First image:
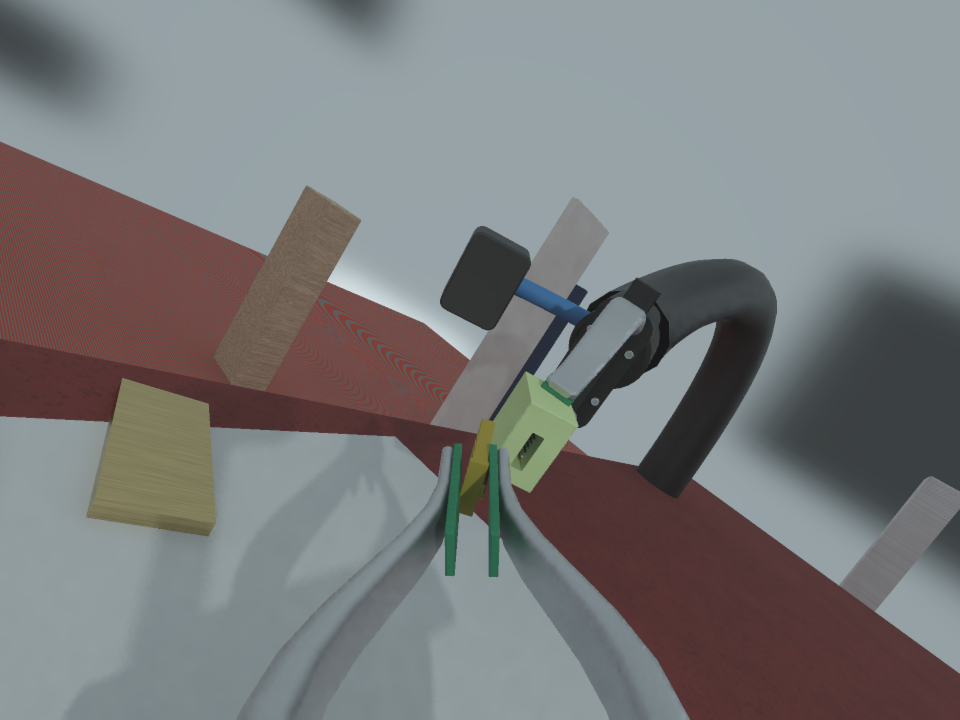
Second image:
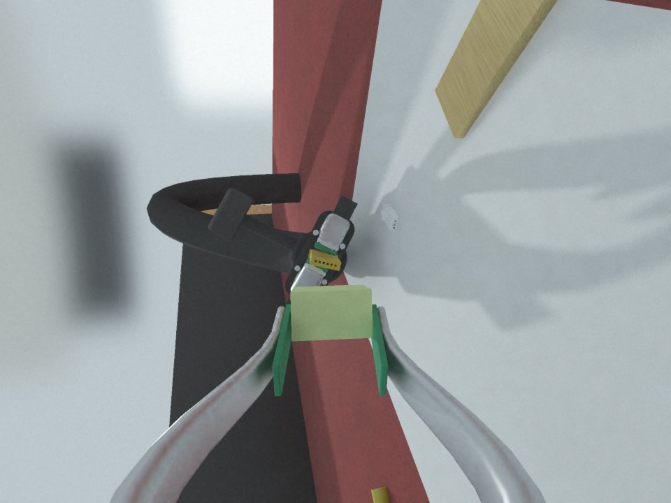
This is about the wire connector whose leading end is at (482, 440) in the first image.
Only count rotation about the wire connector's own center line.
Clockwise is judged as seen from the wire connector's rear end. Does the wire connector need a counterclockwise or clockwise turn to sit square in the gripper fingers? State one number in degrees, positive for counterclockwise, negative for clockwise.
14.6
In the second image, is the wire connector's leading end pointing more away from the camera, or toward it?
toward
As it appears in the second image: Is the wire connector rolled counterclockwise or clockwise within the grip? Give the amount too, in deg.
counterclockwise, 14.6°
